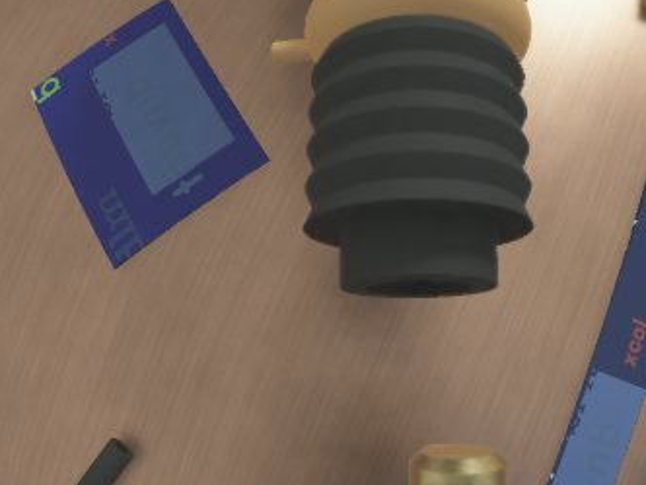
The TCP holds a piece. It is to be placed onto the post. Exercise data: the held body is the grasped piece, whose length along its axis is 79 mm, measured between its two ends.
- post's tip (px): (458, 450)
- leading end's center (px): (419, 288)
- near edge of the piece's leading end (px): (415, 276)
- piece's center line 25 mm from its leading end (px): (417, 153)
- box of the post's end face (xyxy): [420, 442, 495, 459]
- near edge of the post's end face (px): (459, 459)
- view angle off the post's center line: 77°
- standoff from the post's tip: 28.3 mm
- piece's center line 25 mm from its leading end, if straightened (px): (422, 150)
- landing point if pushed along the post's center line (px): (417, 449)
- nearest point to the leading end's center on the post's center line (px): (460, 289)
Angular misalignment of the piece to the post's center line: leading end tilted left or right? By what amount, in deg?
2° right
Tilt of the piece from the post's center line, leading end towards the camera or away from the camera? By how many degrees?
4° towards
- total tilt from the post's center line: 5°
